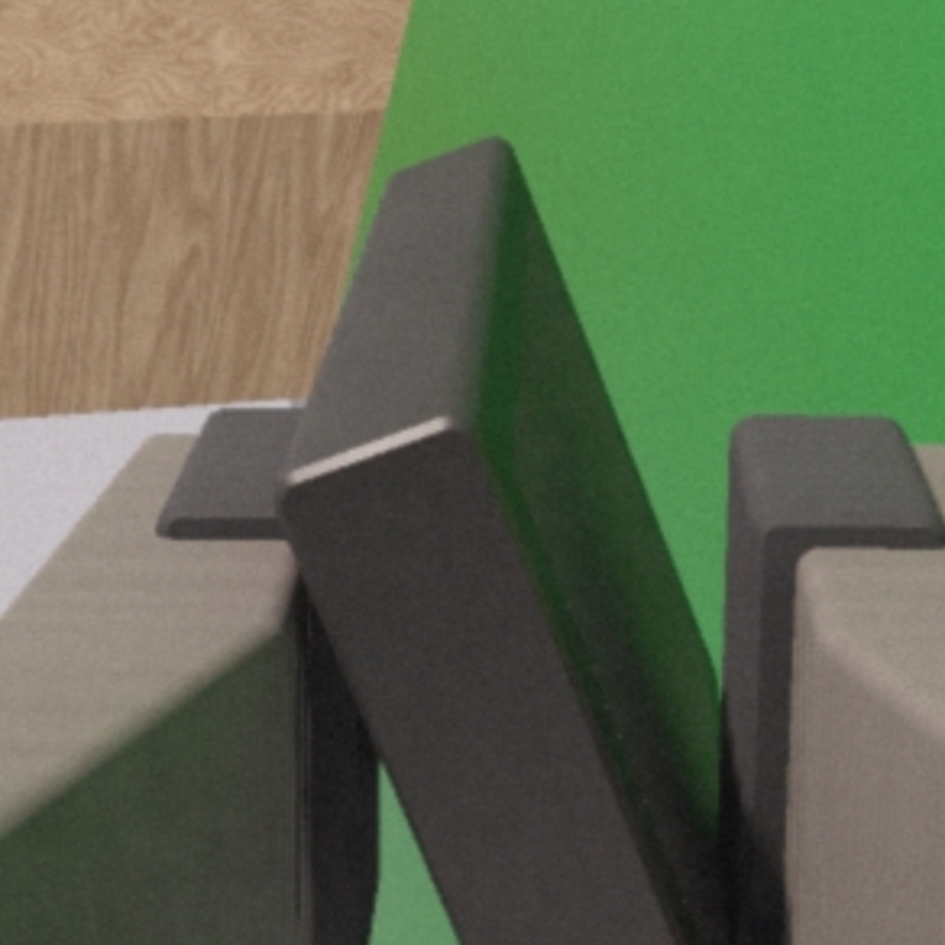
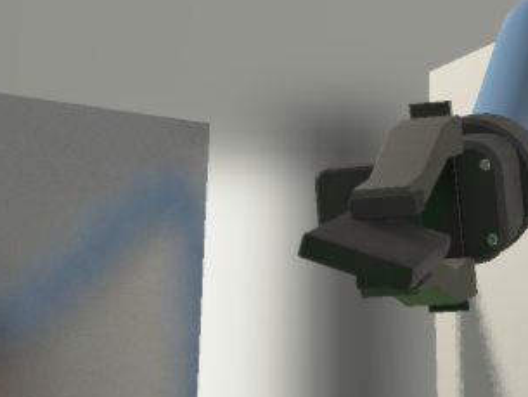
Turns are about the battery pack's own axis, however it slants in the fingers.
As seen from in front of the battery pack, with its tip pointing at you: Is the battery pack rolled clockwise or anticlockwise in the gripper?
Clockwise

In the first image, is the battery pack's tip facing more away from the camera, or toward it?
Away

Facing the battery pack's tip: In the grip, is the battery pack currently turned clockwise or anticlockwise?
Clockwise

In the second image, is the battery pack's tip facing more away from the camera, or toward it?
Toward

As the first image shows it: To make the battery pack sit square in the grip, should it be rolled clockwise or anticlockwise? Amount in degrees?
22 degrees clockwise
